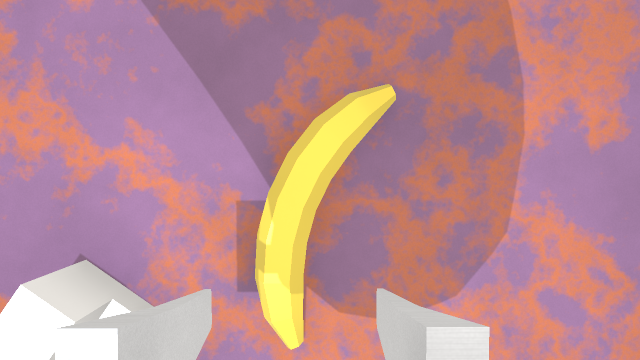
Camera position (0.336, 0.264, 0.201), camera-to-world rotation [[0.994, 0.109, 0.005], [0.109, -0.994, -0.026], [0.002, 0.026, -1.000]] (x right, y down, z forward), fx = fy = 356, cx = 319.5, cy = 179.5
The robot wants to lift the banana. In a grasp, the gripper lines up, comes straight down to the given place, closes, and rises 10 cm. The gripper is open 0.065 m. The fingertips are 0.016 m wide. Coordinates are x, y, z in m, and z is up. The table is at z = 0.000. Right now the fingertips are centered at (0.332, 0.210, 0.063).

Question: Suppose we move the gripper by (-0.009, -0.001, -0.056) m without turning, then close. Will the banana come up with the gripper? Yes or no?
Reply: Yes

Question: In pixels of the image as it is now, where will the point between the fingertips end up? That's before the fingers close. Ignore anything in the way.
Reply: (285, 268)

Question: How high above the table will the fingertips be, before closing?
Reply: 0.006 m
